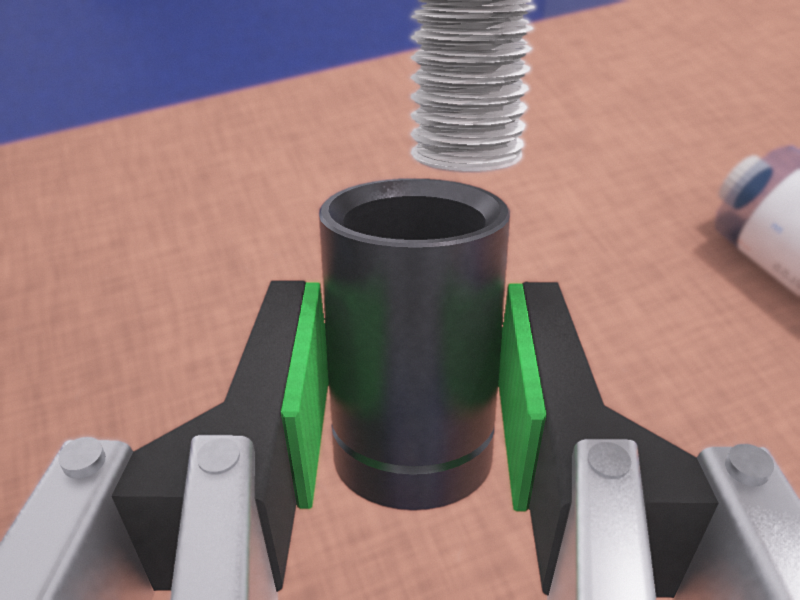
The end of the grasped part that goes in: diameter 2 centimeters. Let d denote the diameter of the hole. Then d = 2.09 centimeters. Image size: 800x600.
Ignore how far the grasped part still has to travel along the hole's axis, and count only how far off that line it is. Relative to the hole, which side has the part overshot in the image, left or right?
Right

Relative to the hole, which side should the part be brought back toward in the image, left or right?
Left

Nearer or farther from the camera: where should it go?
nearer

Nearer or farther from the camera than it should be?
farther

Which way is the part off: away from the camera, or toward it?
away
